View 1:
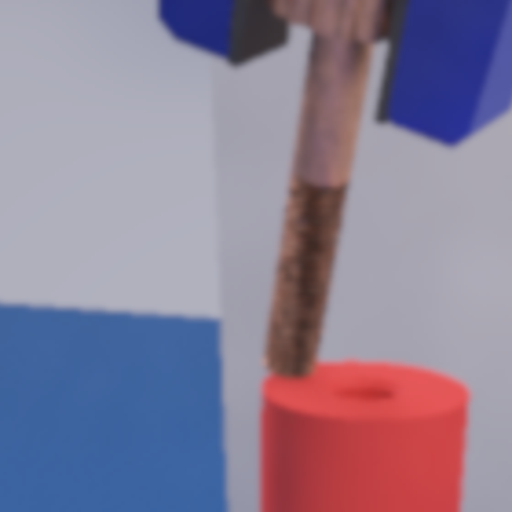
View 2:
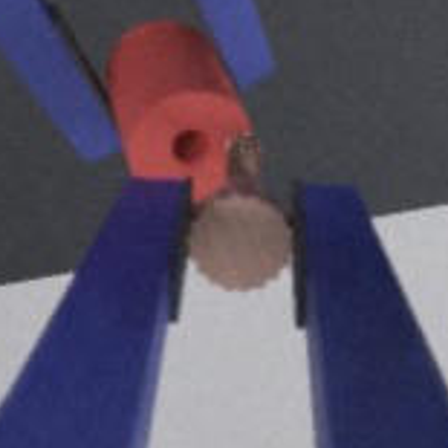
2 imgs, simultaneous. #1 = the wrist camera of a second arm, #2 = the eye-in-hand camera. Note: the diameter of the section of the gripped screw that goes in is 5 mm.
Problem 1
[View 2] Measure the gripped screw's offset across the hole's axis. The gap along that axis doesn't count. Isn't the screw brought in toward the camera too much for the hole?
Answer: No
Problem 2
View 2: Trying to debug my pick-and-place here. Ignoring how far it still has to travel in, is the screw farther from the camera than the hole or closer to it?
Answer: Farther
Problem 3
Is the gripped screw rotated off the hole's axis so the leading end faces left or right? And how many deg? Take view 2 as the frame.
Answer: 9 degrees right
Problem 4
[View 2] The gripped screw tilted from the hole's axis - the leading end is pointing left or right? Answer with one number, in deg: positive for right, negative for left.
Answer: +9
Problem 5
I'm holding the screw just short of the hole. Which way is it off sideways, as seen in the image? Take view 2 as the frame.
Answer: Right.
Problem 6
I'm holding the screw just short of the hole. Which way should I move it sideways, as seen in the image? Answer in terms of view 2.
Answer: Left.
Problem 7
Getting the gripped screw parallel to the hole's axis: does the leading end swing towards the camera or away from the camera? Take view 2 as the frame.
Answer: Towards
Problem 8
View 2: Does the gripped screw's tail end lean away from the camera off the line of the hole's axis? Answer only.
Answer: No
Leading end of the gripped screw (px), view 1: (288, 365)
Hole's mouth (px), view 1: (365, 388)
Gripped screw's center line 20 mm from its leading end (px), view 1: (324, 150)
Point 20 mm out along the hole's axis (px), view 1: (375, 146)
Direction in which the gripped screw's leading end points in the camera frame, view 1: [-0.17, 0.74, 0.65]
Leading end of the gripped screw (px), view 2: (244, 147)
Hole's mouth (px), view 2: (191, 149)
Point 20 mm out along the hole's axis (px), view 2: (221, 226)
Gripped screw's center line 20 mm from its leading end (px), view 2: (242, 197)
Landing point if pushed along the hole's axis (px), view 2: (242, 144)
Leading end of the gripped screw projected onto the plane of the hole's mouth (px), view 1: (288, 375)
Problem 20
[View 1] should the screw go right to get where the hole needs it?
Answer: yes
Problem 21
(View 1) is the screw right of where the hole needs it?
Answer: no
